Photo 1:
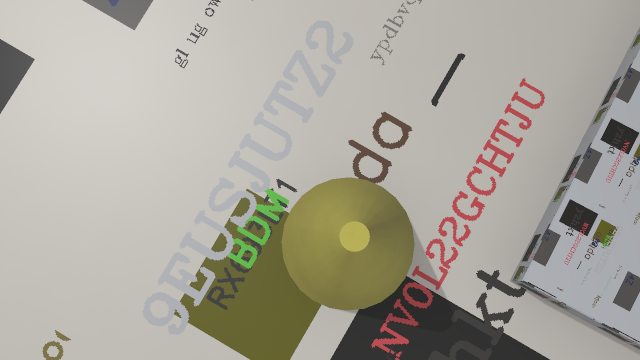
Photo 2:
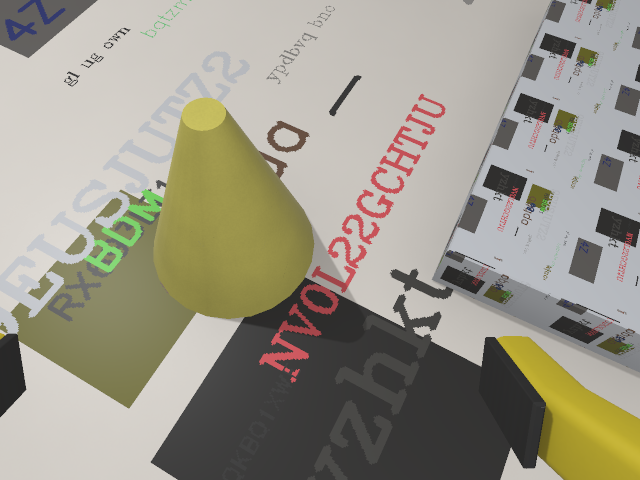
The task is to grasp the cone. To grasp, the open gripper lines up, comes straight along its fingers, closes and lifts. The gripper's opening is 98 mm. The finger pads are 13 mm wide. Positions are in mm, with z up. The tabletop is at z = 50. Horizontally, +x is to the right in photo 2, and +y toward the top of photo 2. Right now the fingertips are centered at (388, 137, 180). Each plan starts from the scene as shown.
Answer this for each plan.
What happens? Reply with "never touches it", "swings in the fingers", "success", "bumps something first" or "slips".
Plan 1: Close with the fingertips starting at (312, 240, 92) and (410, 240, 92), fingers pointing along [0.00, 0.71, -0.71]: success
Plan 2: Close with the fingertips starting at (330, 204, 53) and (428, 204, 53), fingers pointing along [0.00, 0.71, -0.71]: bumps something first
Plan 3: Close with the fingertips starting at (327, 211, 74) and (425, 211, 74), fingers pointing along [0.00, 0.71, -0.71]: slips
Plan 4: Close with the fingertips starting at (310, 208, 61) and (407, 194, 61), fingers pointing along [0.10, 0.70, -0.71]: slips
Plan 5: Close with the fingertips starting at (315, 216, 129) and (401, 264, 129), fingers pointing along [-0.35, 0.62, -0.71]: success
